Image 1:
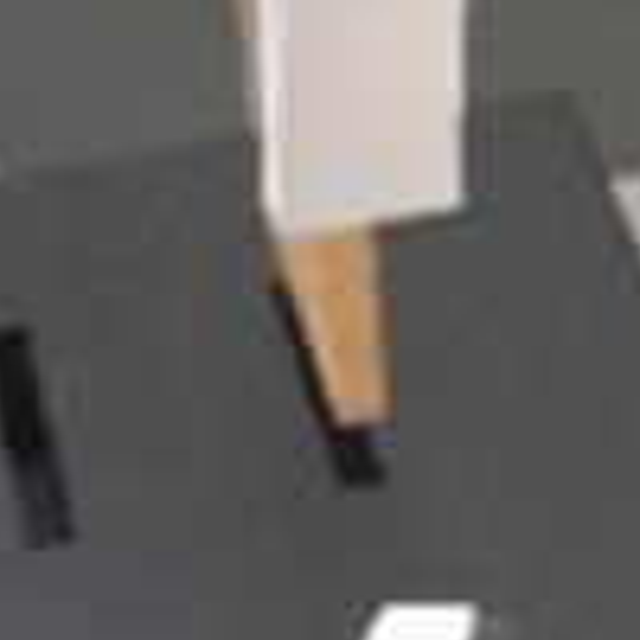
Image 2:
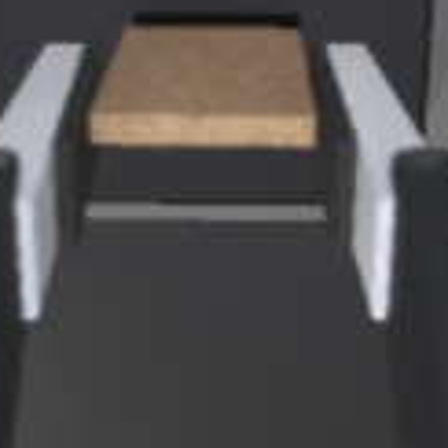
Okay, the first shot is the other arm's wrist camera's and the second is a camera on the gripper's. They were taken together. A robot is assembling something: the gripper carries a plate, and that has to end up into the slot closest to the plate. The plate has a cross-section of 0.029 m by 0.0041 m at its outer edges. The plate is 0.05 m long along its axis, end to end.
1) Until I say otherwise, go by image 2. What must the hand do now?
Swing the plate's back end 3° away from the camera, pivoting on its tip. Shift the plate 0.8 mm right. Then guide it straight in.
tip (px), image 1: (322, 309)
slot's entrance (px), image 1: (326, 377)
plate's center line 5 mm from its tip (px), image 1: (318, 270)
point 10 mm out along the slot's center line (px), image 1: (324, 299)
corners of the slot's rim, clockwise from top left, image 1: (269, 281), (314, 273), (388, 481), (340, 490)
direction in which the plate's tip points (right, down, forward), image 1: [-0.03, 0.66, 0.75]
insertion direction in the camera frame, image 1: [-0.07, 0.70, 0.71]
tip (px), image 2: (212, 39)
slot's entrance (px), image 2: (216, 26)
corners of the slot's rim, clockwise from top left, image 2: (133, 13), (300, 14), (299, 39), (134, 37)
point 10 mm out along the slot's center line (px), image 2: (217, 42)
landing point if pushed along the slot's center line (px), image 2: (212, 24)
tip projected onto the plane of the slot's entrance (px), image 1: (324, 384)
